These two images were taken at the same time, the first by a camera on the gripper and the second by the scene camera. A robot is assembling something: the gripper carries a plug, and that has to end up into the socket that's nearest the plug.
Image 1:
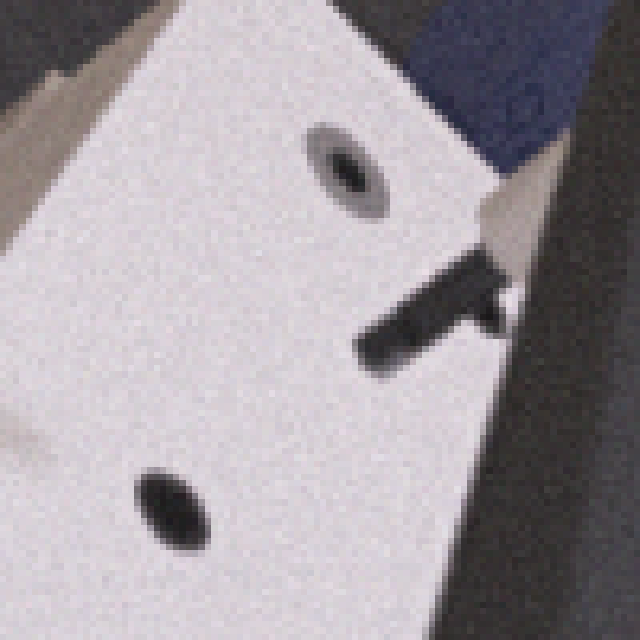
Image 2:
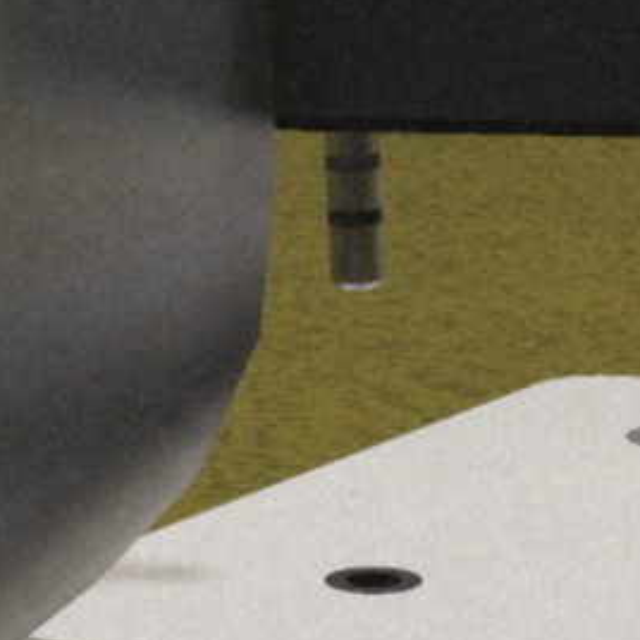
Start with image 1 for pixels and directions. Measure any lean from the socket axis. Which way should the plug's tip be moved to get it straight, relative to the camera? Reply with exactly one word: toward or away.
toward
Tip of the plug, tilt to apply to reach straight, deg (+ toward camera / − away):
4°
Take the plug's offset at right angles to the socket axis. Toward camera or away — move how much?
1.5 mm away from the camera.
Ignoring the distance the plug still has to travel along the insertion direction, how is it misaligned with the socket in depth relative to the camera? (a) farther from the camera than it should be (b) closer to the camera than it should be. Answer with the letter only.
b
